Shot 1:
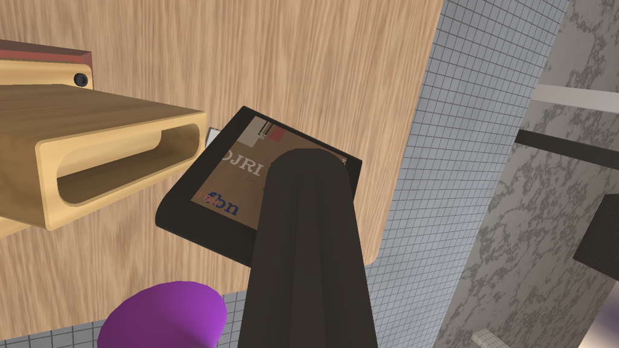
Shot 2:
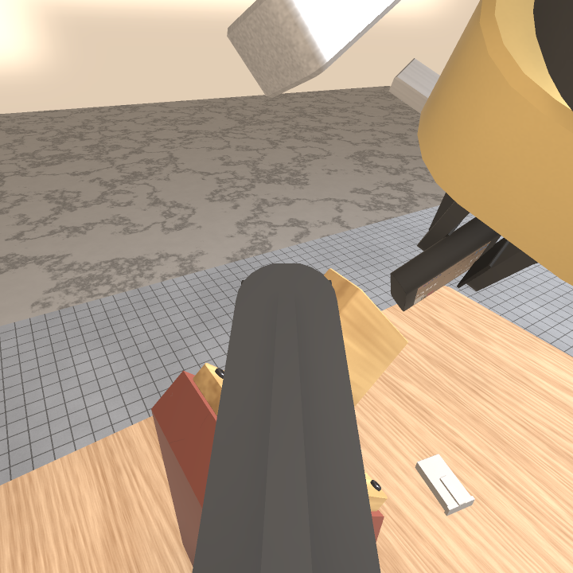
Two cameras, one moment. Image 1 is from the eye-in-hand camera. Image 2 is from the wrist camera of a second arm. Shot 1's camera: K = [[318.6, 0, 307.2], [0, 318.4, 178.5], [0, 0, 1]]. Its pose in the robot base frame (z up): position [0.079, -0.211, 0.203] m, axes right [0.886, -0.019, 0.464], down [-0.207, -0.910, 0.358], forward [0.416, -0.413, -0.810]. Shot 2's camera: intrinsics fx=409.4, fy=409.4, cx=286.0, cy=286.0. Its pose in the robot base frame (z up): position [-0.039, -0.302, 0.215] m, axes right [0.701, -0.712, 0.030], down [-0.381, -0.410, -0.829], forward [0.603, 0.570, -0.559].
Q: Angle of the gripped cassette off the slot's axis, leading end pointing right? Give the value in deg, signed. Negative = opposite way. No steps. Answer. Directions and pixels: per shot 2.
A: -17

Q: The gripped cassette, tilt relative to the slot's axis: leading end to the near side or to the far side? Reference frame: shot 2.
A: far side

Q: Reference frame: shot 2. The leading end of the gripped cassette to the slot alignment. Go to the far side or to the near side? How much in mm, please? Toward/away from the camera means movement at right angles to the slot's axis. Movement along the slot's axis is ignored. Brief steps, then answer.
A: Shot 2: leading end at (397, 294), slot at (372, 308)
Shot 1: leading end at (208, 156), slot at (150, 155)
Let g be the gap along the axis, d the offset away from shot 2's camera, and s the offset to the right in shot 2
s ≈ 4.1 mm
In shot 2 it looks 10.5 mm out along the axis: 1.0 g - 0.09 d = 10.5
In shot 1 it looks -3.0 mm across the axis (down is positive): -0.79 d + 0.62 s = -3.0
Solving: g = 11.1 mm, d = 7.0 mm
So: near side, 7.0 mm

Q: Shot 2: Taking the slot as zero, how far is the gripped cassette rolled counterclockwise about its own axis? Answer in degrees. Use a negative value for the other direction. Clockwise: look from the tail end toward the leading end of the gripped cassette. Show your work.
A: Across its leading end, its midline runs from (390, 284) to (404, 304)
Matched to the slot, that would run from (391, 286) to (404, 302)
So it's rolled about 23° counterclockwise
So: 23

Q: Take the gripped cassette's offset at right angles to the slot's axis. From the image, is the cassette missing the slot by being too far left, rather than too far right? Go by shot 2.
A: No

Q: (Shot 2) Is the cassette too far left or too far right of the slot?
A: right

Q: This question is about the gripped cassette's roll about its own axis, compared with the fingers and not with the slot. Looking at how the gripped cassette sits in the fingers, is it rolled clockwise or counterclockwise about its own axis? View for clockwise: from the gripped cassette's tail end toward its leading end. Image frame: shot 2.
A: clockwise
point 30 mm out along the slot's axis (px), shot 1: (263, 180)
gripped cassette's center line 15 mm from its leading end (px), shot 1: (259, 180)
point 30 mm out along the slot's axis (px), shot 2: (421, 249)
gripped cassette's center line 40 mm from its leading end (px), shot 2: (483, 238)
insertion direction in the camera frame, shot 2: [-0.64, 0.77, 0.00]
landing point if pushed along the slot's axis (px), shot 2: (379, 315)
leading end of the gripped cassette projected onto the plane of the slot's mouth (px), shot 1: (170, 148)
